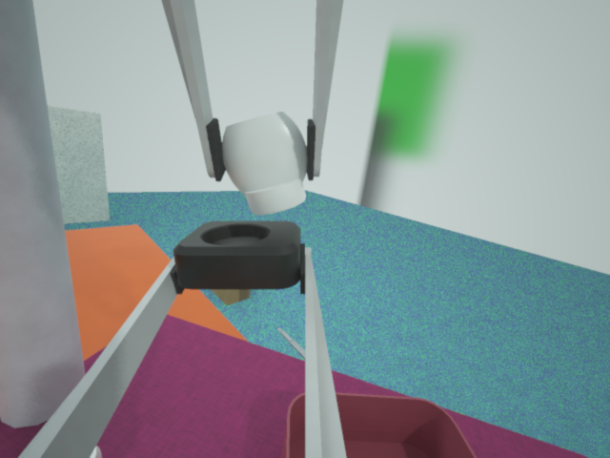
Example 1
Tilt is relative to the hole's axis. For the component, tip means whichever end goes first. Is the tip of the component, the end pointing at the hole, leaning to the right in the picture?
Yes
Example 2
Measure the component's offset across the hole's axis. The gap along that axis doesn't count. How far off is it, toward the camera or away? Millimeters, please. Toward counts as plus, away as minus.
-2.8 mm
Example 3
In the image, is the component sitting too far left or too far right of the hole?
Right
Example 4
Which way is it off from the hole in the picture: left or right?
Right
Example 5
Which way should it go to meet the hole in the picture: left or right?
Left
